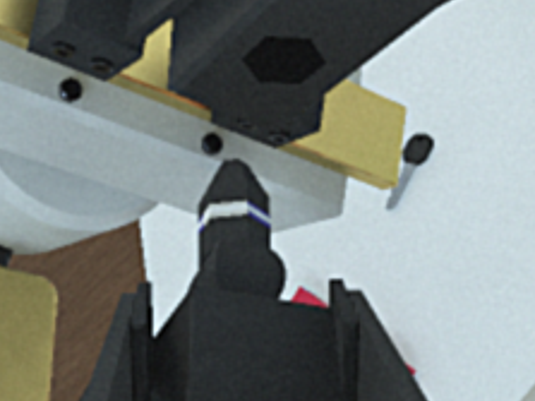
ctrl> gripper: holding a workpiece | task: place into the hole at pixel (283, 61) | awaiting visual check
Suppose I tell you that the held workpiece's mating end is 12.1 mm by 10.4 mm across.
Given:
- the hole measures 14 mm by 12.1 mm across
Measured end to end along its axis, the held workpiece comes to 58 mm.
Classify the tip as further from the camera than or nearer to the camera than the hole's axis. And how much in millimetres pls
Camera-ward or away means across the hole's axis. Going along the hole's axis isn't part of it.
13 mm further

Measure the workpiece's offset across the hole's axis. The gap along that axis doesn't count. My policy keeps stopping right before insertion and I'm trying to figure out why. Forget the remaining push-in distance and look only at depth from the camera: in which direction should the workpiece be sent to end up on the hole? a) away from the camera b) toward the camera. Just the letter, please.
b

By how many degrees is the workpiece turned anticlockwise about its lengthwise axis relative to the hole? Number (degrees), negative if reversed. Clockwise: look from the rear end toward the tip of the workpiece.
13

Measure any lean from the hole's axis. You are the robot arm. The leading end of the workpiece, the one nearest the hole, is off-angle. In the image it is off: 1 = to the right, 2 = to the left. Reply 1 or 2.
2

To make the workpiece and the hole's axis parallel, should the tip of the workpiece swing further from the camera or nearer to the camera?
Nearer

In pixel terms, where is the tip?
(233, 166)

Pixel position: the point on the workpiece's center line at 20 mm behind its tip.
(234, 270)

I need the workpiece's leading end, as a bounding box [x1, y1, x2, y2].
[218, 158, 247, 174]

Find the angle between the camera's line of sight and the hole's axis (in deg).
52

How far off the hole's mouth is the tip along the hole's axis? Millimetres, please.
12 mm

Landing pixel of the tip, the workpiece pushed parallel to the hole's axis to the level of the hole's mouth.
(235, 107)

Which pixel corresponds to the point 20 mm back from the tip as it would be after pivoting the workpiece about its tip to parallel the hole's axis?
(230, 273)
